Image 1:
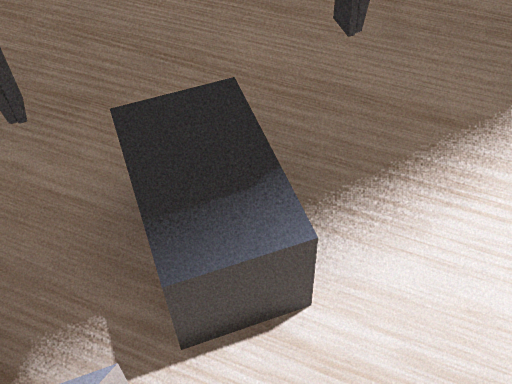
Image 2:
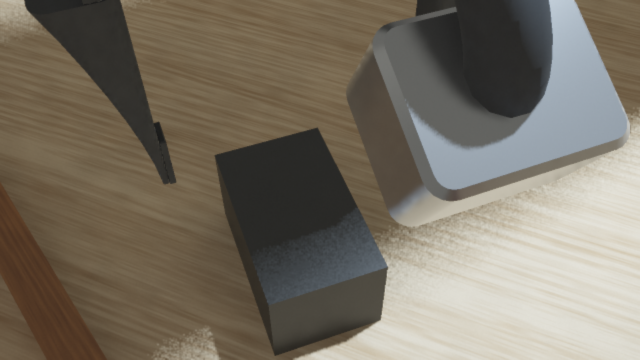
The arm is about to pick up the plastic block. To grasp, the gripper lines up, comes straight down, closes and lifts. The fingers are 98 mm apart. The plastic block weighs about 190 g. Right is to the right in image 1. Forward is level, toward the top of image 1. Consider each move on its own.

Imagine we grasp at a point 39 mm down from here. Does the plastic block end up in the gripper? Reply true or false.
false

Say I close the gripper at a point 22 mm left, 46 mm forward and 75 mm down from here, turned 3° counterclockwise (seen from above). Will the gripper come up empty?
Yes.

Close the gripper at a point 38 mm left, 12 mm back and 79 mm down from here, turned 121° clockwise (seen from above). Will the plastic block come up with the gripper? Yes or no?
No

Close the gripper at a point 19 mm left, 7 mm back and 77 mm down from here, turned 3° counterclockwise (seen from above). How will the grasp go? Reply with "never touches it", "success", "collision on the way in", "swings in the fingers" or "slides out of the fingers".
success

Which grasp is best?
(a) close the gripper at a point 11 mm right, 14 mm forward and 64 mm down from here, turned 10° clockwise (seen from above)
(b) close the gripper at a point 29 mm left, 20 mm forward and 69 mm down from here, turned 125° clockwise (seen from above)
(a)

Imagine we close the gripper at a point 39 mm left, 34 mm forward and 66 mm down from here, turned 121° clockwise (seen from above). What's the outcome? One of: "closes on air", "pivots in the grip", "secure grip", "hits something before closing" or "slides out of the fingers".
slides out of the fingers

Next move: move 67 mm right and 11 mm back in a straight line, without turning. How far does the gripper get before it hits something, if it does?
All the way

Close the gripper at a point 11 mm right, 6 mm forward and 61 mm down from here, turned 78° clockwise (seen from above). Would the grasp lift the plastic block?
Yes

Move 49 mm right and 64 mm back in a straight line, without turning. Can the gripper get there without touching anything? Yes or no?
Yes

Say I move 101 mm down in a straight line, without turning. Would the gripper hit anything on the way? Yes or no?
Yes
